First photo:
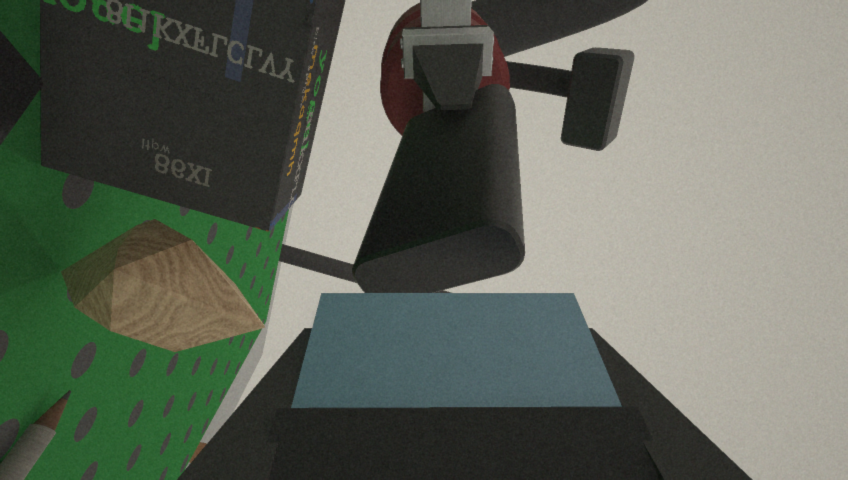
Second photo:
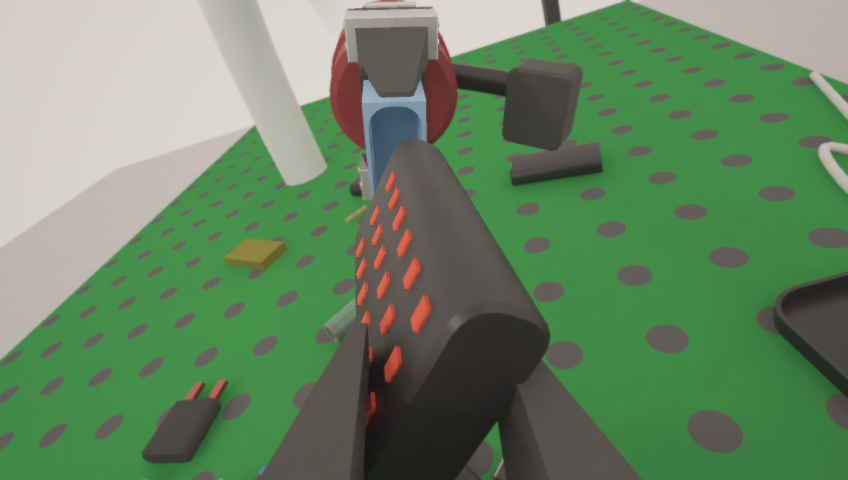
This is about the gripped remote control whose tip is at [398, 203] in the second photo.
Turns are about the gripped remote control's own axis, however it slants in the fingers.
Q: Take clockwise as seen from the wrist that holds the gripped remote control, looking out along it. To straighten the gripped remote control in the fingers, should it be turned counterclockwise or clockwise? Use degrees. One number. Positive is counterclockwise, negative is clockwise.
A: 24.4
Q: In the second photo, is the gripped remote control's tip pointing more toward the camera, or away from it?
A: Away
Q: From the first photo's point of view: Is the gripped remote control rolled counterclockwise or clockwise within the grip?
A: Counterclockwise
